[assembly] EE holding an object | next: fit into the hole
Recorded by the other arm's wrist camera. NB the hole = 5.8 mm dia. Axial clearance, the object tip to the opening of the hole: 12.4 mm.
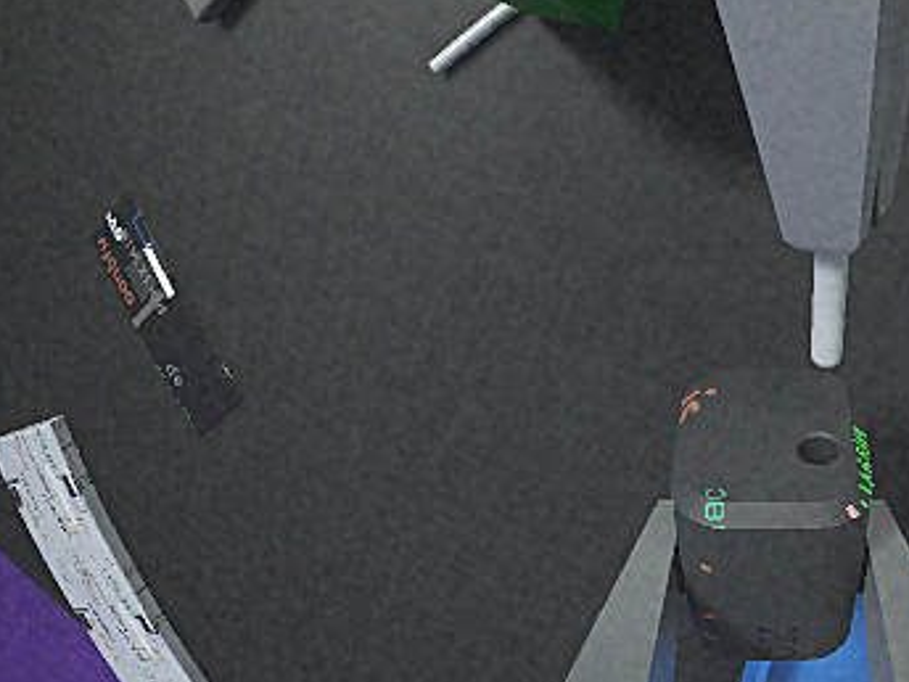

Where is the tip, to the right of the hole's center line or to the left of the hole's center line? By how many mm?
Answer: right, 0.3 mm

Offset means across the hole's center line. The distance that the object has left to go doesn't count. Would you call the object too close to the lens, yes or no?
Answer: No

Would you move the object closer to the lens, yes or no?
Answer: Yes
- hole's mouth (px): (818, 448)
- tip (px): (825, 364)
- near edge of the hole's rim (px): (817, 462)
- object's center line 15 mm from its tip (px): (831, 267)
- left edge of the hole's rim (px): (798, 446)
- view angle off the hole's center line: 46°
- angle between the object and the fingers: 6°
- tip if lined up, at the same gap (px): (822, 379)
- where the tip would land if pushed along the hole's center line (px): (821, 433)
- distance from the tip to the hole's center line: 3.2 mm
